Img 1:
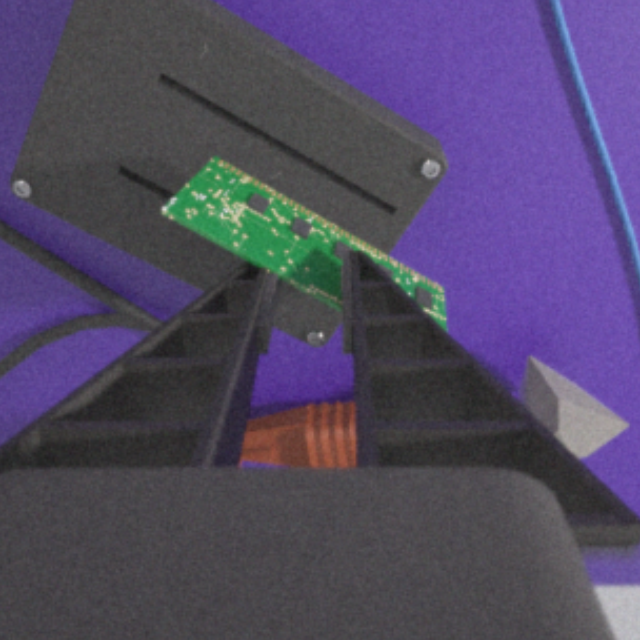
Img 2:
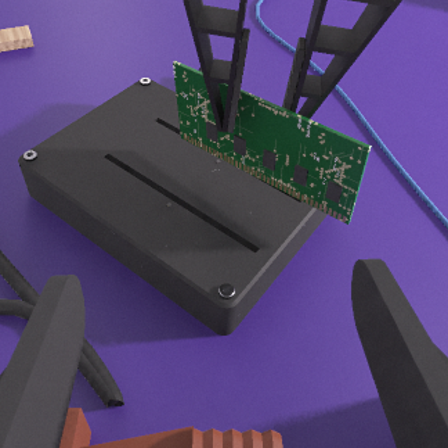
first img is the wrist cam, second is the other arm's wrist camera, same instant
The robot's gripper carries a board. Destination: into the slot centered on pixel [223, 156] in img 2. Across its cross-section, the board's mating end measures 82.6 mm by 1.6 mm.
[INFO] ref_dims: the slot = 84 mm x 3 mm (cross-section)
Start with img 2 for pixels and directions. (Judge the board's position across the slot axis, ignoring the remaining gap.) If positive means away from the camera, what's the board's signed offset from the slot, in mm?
-22 mm
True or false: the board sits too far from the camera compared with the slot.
False
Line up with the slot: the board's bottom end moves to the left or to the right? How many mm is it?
left, 16 mm
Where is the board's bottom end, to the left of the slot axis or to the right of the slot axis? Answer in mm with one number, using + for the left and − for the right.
-16
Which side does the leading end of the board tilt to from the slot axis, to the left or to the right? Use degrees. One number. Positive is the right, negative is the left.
4
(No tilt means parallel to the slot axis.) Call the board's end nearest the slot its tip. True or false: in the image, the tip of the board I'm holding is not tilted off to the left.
True
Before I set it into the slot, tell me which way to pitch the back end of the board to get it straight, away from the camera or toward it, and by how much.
Away from the camera by 2°
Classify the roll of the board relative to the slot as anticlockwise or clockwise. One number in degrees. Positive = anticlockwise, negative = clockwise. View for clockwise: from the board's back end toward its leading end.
0
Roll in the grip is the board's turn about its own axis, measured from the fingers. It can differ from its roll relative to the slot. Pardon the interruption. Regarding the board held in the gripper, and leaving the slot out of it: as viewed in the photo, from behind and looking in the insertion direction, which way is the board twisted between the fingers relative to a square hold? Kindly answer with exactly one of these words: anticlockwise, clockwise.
clockwise
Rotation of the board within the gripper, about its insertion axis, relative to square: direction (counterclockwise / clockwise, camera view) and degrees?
clockwise, 29°
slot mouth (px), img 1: (282, 147)
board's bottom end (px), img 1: (332, 225)
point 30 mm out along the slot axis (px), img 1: (266, 178)
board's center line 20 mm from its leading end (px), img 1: (322, 255)
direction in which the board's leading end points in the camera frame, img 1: [0.10, -0.44, 0.89]
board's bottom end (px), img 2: (258, 177)
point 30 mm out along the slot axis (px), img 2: (227, 104)
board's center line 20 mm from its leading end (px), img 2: (260, 141)
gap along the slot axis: 11 mm
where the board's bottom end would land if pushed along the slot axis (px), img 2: (255, 195)
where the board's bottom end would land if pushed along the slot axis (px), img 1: (334, 212)
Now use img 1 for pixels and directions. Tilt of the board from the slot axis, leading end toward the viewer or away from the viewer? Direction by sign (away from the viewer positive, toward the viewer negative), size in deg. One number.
-3
